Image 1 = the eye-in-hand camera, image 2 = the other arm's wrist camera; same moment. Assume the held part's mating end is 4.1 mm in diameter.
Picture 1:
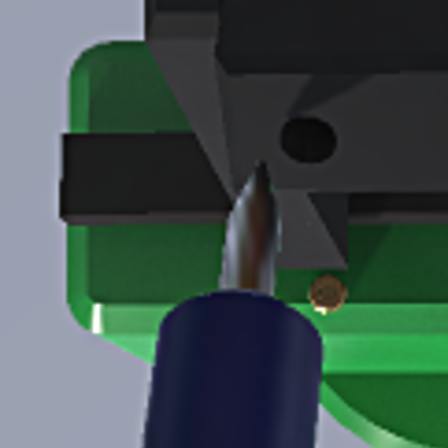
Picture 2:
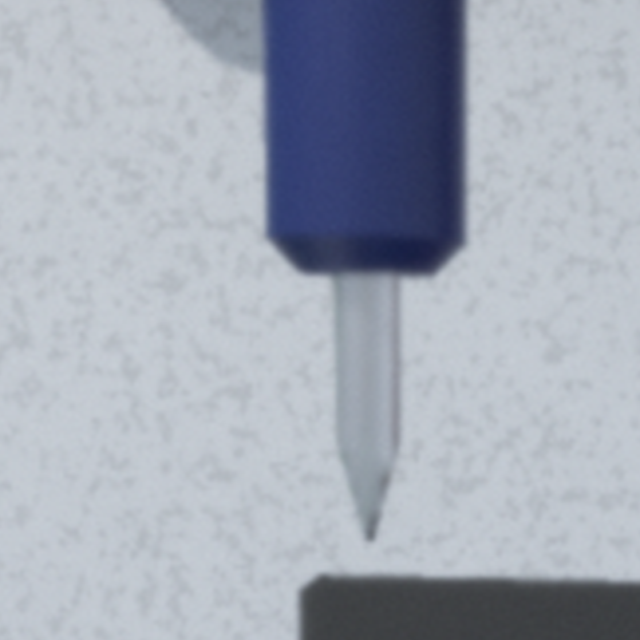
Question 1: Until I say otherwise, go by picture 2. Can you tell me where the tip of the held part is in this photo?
(369, 541)
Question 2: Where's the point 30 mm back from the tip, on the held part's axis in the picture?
(364, 37)
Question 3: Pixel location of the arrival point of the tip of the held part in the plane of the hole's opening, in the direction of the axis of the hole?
(368, 580)
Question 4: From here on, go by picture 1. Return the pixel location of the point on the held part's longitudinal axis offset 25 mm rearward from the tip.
(232, 419)
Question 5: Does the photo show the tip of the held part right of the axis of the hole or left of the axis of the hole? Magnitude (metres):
left, 0.0033 m
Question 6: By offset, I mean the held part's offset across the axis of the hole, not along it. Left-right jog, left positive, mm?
-3.3 mm
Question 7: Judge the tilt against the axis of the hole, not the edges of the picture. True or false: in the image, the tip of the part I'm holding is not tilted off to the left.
False
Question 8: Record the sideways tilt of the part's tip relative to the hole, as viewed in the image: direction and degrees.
Left, 2.0°
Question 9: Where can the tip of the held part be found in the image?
(261, 163)
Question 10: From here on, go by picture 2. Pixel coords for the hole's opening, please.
(422, 582)
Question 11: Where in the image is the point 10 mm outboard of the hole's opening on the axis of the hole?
(425, 422)
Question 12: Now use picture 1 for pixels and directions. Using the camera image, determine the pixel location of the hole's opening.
(308, 140)
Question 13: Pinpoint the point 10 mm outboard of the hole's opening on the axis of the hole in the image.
(296, 222)
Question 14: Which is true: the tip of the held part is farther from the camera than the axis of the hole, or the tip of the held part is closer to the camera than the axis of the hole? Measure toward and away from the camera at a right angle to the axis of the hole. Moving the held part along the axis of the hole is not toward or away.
farther
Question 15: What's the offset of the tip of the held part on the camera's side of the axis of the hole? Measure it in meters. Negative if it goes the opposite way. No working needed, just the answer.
-0.0010
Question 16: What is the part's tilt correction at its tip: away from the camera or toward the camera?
The tip needs 8.5° away from the camera.
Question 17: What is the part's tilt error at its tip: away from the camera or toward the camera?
The tip is off by 8.5° toward the camera.
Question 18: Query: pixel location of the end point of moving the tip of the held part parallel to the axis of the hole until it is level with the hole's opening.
(264, 143)
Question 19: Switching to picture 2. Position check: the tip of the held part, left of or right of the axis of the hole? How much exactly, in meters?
left, 0.0035 m
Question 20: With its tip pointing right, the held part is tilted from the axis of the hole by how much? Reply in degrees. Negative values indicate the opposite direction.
1.4
